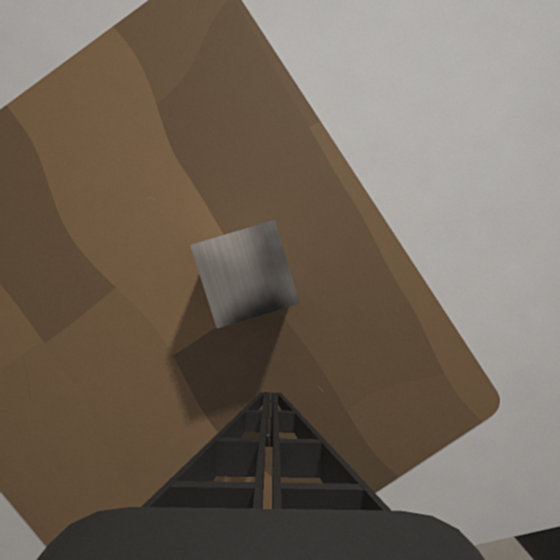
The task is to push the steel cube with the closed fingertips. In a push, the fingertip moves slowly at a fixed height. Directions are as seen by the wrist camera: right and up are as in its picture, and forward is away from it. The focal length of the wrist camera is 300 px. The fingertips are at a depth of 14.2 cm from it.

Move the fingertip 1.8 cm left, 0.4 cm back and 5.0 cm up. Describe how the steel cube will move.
It slides, and turns clockwise by about 20° (seen from above).

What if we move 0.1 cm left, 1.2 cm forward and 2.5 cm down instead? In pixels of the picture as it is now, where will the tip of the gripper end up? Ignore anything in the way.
[268, 436]

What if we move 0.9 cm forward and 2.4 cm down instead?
[271, 437]
